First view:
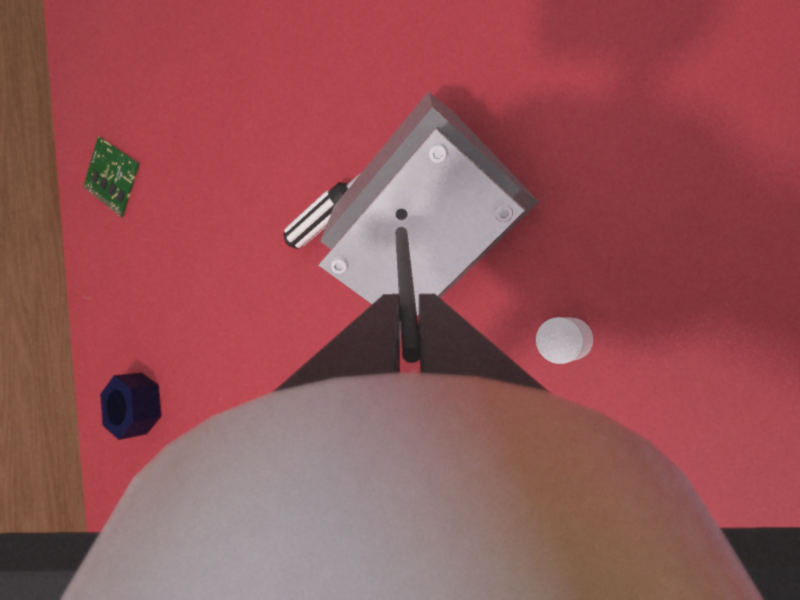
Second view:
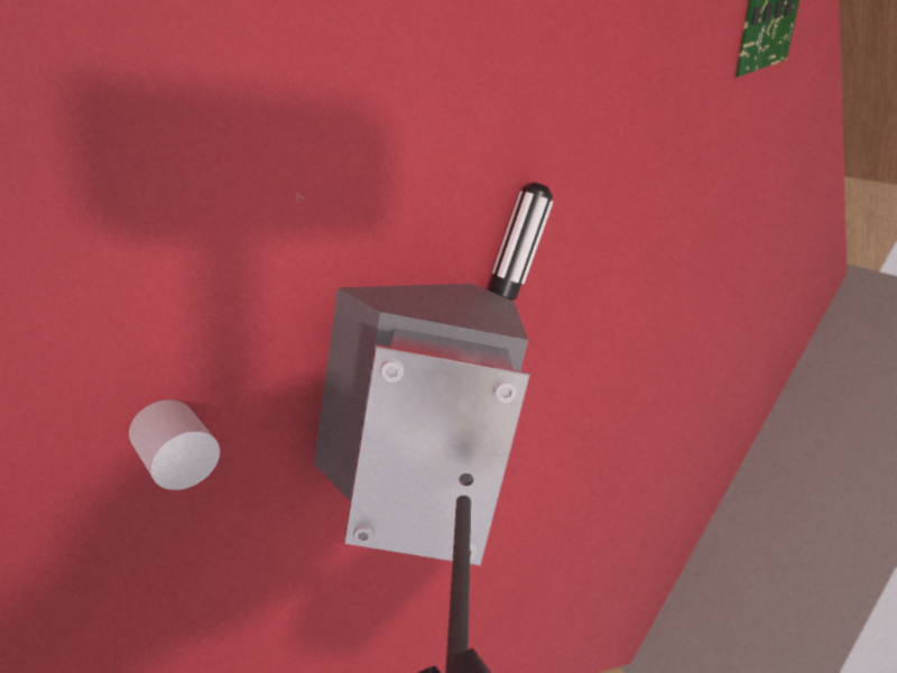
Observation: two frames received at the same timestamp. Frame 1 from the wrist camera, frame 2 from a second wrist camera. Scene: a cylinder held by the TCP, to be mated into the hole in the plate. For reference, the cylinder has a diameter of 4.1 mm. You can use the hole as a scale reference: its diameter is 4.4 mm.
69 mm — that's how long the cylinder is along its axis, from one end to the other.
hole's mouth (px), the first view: (401, 214)
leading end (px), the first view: (401, 232)
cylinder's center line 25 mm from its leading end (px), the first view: (404, 264)
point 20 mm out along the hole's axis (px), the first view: (400, 236)
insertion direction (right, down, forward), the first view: [0.00, -0.49, 0.87]
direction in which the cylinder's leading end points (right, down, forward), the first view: [-0.04, -0.49, 0.87]
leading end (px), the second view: (463, 500)
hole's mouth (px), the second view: (466, 479)
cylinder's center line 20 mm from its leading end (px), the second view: (461, 553)
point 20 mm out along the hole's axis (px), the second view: (467, 523)
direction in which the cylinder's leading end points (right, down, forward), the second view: [0.04, -0.34, 0.94]
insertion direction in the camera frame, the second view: [0.00, -0.32, 0.95]
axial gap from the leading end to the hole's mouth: 12.4 mm
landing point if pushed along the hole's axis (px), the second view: (463, 475)
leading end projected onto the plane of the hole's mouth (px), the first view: (401, 219)
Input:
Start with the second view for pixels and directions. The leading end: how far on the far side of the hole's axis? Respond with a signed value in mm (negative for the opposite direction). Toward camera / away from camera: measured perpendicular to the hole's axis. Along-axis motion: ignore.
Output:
-1.5
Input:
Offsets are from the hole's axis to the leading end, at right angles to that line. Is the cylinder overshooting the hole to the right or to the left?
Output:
left
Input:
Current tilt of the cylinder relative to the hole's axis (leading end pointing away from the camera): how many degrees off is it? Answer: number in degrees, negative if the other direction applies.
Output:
-1.3
